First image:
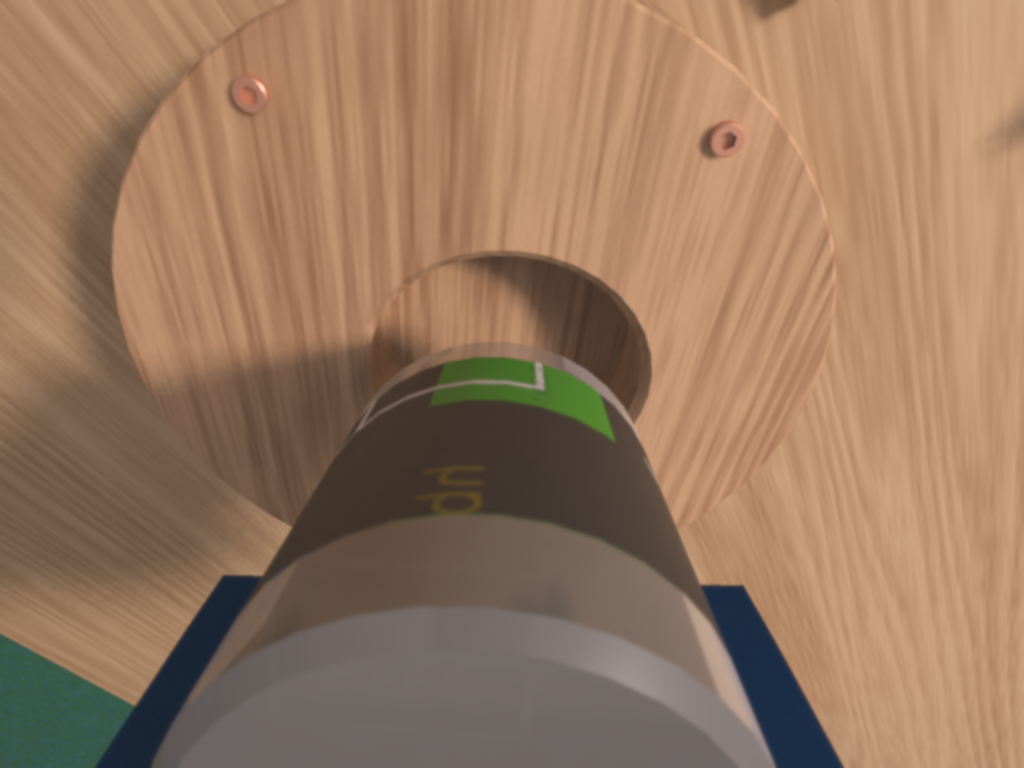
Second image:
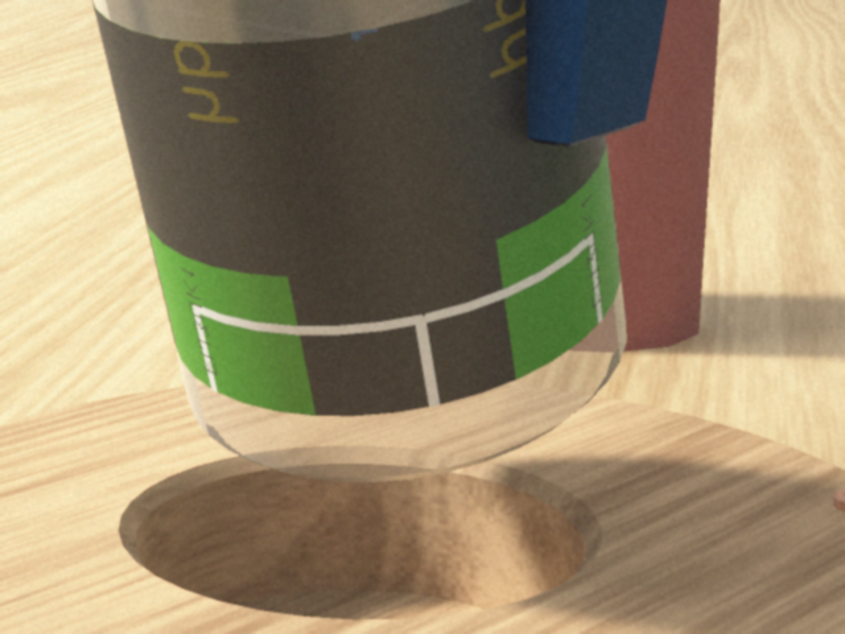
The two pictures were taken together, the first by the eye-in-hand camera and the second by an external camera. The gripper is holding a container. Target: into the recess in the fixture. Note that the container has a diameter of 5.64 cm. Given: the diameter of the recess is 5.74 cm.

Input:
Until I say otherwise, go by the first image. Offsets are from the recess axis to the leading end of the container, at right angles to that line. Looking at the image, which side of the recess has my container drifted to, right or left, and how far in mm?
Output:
Left, 0.9 mm
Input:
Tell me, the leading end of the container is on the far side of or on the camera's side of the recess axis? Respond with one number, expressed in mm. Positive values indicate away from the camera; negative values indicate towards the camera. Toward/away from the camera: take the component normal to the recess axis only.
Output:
7.7
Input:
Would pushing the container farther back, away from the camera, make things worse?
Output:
Yes
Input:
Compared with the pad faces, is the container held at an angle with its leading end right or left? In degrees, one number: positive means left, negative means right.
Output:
-1
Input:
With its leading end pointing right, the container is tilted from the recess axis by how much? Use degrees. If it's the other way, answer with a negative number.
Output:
1
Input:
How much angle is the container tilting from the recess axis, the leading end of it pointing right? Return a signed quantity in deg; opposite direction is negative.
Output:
1
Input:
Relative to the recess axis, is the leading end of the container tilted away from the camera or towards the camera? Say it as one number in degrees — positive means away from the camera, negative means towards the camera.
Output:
18
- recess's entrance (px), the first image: (504, 384)
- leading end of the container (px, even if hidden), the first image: (496, 478)
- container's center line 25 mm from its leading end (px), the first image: (489, 559)
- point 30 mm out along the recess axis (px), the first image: (500, 493)
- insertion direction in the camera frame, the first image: [0.02, -0.62, 0.78]
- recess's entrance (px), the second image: (361, 522)
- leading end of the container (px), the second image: (407, 364)
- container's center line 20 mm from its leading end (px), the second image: (383, 225)
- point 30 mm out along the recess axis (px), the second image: (366, 294)
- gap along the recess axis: 19.6 mm
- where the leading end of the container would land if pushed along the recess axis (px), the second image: (403, 508)
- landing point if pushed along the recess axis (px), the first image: (498, 411)
